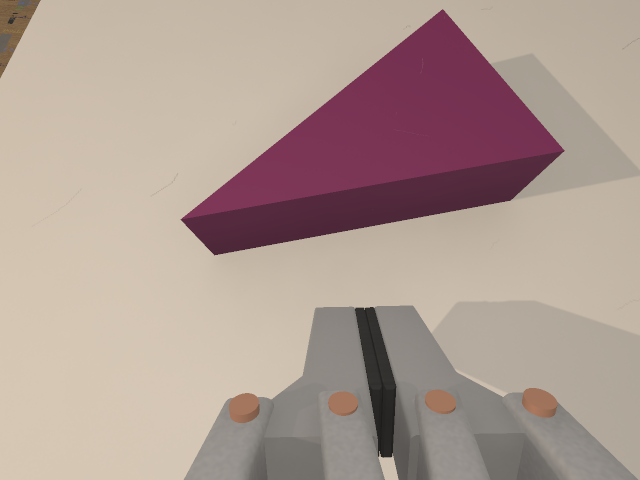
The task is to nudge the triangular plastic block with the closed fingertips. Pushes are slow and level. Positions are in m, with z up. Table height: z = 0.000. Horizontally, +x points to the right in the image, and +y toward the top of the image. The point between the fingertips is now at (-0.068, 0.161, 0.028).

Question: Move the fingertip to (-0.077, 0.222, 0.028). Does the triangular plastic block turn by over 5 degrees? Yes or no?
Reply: Yes
